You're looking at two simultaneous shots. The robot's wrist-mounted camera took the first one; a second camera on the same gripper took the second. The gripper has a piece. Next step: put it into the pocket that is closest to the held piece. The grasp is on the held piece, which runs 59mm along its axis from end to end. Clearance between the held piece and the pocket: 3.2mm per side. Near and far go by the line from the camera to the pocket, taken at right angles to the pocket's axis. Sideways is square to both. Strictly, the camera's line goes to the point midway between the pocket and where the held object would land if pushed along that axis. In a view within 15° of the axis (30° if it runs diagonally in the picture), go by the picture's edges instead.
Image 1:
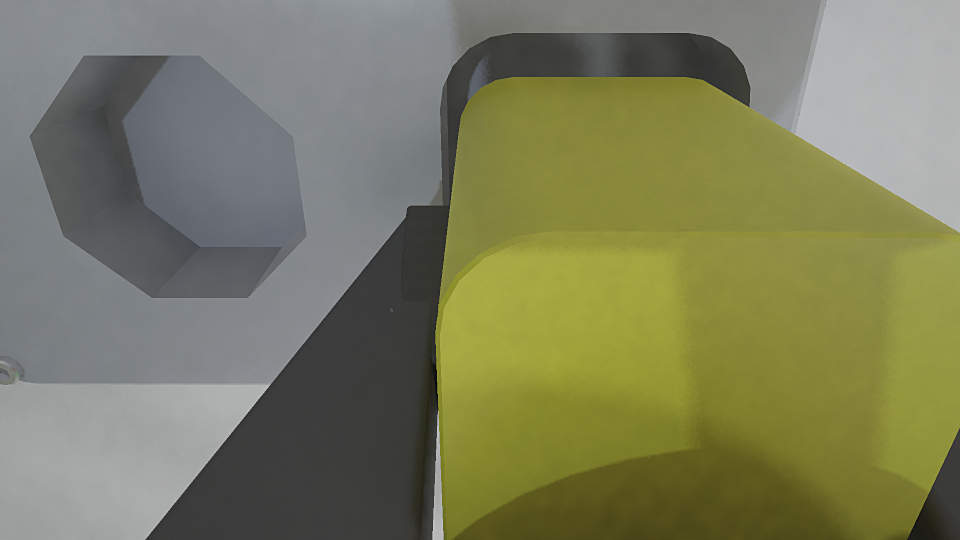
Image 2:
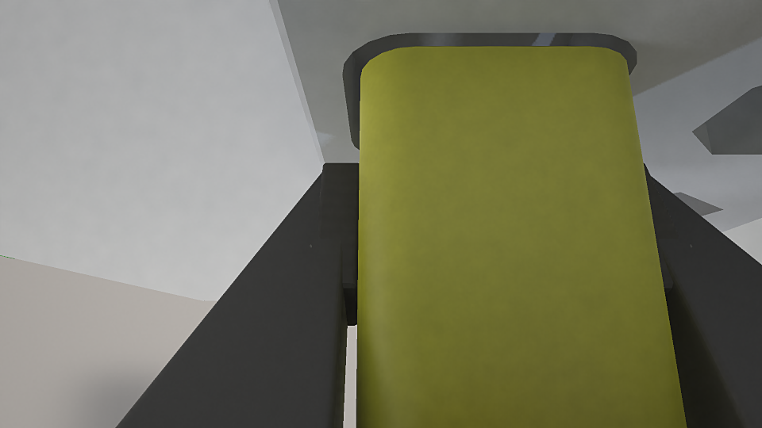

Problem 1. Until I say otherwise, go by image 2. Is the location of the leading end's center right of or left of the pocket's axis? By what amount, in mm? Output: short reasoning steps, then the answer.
Leading end at (476, 114), pocket at (472, 111)
Gap along the axis ≈ 2.0 mm
Pushed straight in, it lands at (475, 104)
Its miss has a component of 3.8 px right
Scale that way ≈ 5.2 px/mm
Offset = 3.8 / 5.2 = 0.7 mm
Answer: 0.7 mm right
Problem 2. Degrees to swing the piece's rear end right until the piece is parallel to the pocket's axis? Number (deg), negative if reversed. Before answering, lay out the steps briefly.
Leading end at (476, 114)
50 mm back along its center line: (493, 389)
If it were straight, that would be at (492, 389)
The difference has a component of 0.4 px right
At about 6.25 px/mm, that's 0.4 / 6.25 = 0.1 mm
Its rear end leans asin(0.1 / 50) = 0° that way
Answer: 0
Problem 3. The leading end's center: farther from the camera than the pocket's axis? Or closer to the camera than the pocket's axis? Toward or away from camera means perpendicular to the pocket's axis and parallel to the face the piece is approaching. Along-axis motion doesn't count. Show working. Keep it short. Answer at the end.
Image 2: leading end at (476, 114), pocket at (472, 111)
Image 1: leading end at (587, 208), pocket at (588, 188)
Let g be the gap along the axis, d the offset away from image 2's camera, and s the offset to the right in image 2
s ≈ 0.7 mm
In image 2 it looks 0.5 mm out along the axis: 0.89 g + 0.46 d = 0.5
In image 1 it looks 3.1 mm out along the axis: 0.37 g - 0.89 d - 0.24 s = 3.1
Solving: g = 2.0 mm, d = -2.8 mm
Answer: Closer
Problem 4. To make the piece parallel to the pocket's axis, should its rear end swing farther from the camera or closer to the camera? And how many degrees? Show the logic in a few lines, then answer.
If it were straight, the piece would be seen about 63° from end-on
It's seen about 62° from end-on
Its rear end leans 63 - 62 = 1° closer to the camera, so its leading end points farther from the camera
Answer: 1° farther
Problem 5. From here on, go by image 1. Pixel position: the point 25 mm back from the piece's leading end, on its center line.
(616, 278)
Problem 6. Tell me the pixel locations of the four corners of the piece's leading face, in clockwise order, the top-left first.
(457, 76), (740, 76), (694, 317), (461, 317)
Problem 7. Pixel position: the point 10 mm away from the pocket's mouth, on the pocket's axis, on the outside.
(597, 210)
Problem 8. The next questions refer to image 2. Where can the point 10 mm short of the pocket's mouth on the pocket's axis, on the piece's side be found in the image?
(474, 158)
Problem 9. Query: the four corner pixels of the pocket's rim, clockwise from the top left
(336, 32), (667, 32), (554, 159), (354, 159)
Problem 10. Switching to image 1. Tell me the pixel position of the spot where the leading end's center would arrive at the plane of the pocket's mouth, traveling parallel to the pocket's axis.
(585, 204)
